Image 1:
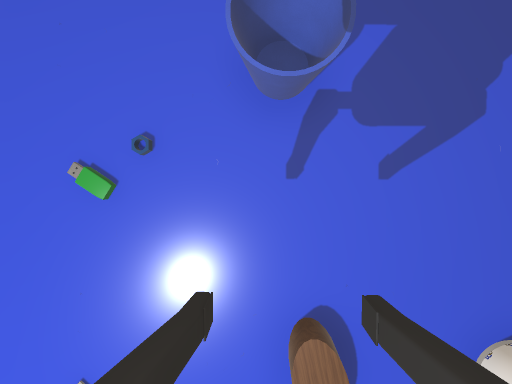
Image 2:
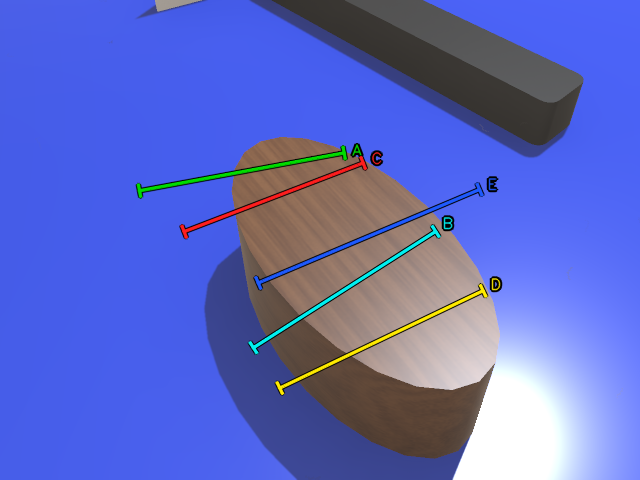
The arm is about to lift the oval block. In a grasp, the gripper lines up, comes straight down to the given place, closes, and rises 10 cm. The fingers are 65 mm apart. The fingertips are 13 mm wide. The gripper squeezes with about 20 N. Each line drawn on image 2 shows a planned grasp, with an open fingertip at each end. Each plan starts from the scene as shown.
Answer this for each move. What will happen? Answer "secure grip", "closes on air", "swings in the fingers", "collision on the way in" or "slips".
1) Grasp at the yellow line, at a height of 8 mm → secure grip
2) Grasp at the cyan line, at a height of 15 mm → secure grip
